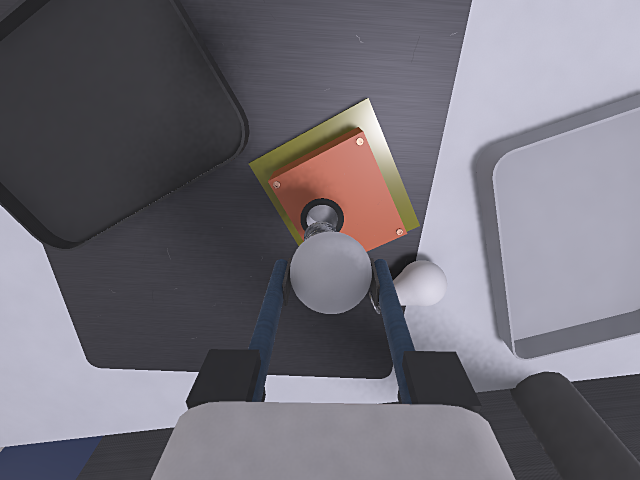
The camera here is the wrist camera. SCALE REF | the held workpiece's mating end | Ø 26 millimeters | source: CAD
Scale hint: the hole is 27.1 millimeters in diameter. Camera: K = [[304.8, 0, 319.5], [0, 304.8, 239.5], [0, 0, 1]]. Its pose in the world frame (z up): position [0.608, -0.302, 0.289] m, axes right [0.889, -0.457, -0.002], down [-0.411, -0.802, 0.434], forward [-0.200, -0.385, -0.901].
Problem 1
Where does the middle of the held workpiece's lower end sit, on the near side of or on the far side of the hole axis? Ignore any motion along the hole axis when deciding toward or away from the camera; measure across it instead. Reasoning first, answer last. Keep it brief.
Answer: Leading end at (320, 236), hole at (322, 219)
Gap along the axis ≈ 39.6 mm
Pushed straight in, it lands at (320, 217)
Its miss has a component of 2.4 px to the near side
Scale that way ≈ 1.08 px/mm
Offset = 2.4 / 1.08 = 2.2 mm
=> near side
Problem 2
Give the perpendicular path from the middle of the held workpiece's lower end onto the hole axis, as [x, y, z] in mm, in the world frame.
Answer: [0.2, -2.6, 0.0]
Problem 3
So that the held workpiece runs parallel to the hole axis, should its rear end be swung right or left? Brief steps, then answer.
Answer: Leading end at (320, 236)
50 mm back along its center line: (329, 268)
If it were straight, that would be at (320, 272)
The difference has a component of 9.0 px right
At about 1.68 px/mm, that's 9.0 / 1.68 = 5.4 mm
Its rear end leans asin(5.4 / 50) = 6° that way, so its leading end points left
=> left
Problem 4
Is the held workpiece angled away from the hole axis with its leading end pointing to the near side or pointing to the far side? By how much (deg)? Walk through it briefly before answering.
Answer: Leading end at (320, 236)
50 mm back along its center line: (329, 268)
If it were straight, that would be at (320, 272)
The difference has a component of 4.1 px to the near side
At about 1.44 px/mm, that's 4.1 / 1.44 = 2.8 mm
Its rear end leans asin(2.8 / 50) = 3° that way, so its leading end points to the far side
=> far side, 3°
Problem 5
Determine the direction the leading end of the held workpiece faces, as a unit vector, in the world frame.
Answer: [-0.12, 0.00, -0.99]
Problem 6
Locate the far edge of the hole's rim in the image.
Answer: (322, 233)
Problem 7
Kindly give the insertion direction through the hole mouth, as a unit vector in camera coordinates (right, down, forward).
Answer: [0.00, -0.43, 0.90]
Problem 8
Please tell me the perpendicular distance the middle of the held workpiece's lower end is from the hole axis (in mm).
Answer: 2.6 mm
